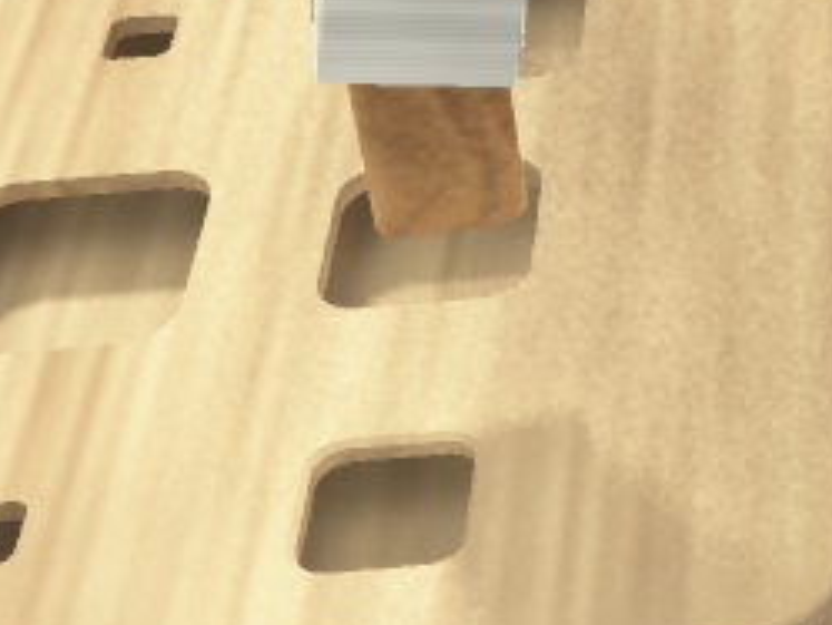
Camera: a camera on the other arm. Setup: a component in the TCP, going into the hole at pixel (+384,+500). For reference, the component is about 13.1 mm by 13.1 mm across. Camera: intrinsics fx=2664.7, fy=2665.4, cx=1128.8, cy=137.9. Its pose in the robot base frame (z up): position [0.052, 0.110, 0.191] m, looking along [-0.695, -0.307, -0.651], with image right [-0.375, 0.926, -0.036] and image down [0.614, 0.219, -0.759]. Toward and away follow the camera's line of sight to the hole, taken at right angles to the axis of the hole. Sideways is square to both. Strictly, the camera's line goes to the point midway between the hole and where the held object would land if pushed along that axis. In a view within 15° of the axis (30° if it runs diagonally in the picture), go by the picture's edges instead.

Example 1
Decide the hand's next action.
Swing the component's tail end 3 degrees left and 6 degrees away from the camera, pivoting on its tip. Turn it 11 degrees clockwise, as seen from its tail end. Move the component 13 mm left and 14 mm towards the camera. Then push it straight in.
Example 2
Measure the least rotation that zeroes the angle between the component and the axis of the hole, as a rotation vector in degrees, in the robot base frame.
[7, -2, 0]
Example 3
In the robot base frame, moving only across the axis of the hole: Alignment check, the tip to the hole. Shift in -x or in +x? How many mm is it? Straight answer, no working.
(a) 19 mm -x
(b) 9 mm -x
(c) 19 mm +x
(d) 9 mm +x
c
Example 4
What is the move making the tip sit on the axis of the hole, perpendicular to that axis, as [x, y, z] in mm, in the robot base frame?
[18.7, 0.2, 0.0]
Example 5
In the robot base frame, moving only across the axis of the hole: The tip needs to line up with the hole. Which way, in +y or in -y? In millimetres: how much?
0 mm
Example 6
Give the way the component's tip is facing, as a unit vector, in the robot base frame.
[-0.03, -0.12, -0.99]
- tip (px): x=447, y=180
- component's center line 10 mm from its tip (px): x=433, y=99
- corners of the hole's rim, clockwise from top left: x=313, y=446, x=477, y=432, x=459, y=557, x=287, y=571
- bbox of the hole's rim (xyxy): [287, 432, 477, 571]
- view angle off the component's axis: 45 degrees
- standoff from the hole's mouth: 23 mm
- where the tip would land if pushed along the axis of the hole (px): x=496, y=359
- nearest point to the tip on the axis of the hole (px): x=326, y=319
